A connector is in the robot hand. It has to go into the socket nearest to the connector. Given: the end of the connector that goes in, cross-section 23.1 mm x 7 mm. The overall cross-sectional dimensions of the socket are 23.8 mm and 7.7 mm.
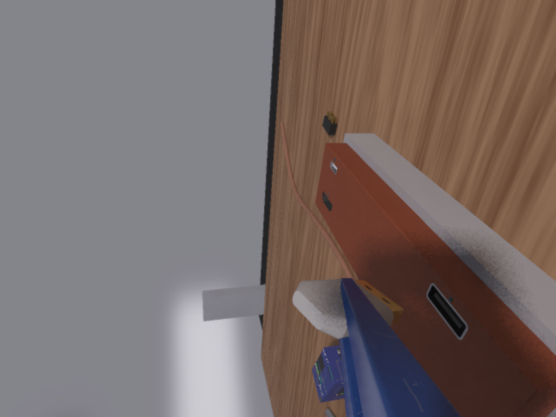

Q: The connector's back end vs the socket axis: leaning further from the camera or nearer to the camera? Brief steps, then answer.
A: If it were straight, the connector would be seen about 62° from end-on
It's seen about 37° from end-on
Its back end leans 62 - 37 = 25° nearer to the camera, so its tip points further from the camera
Final answer: nearer
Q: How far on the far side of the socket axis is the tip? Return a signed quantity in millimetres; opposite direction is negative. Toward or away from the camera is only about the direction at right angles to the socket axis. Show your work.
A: Tip at (379, 300), socket at (445, 310)
Gap along the axis ≈ 27.6 mm
Pushed straight in, it lands at (434, 293)
Its miss has a component of 7.2 px further from the camera
Scale that way ≈ 1.43 px/mm
Offset = 7.2 / 1.43 = 5.0 mm
Final answer: +5.0
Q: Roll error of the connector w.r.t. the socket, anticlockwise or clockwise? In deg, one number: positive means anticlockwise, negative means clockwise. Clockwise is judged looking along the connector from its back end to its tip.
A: +11
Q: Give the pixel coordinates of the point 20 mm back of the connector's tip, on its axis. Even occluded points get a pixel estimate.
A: (349, 304)
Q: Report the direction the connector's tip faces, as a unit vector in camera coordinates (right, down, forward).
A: [0.79, 0.09, 0.61]
